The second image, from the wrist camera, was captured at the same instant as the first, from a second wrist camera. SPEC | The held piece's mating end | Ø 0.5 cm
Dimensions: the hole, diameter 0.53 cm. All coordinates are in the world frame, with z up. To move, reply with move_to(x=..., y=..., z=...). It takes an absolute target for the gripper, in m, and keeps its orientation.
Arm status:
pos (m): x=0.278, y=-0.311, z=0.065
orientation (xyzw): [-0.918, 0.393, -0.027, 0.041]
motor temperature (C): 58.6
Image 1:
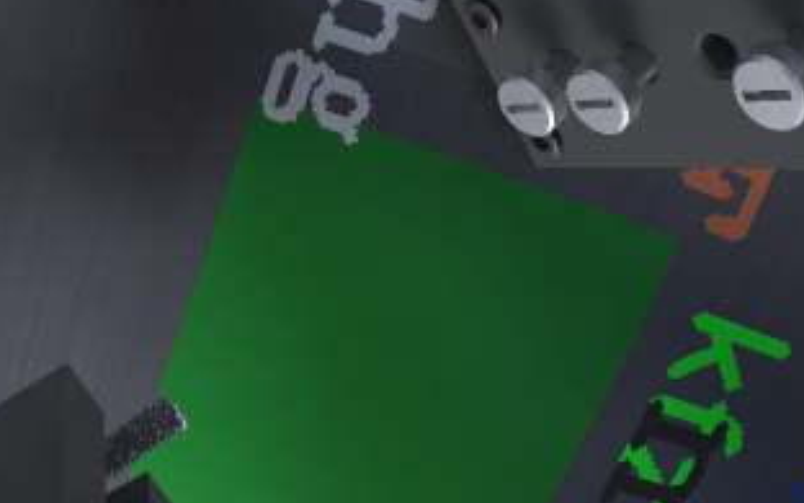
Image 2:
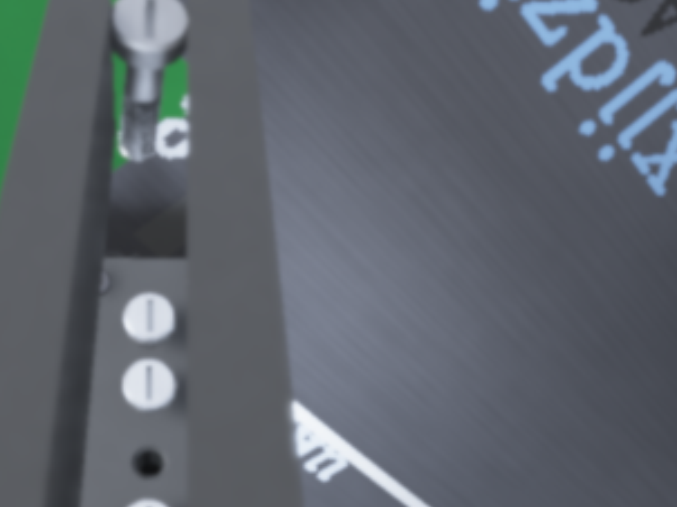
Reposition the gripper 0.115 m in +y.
move_to(x=0.278, y=-0.196, z=0.065)
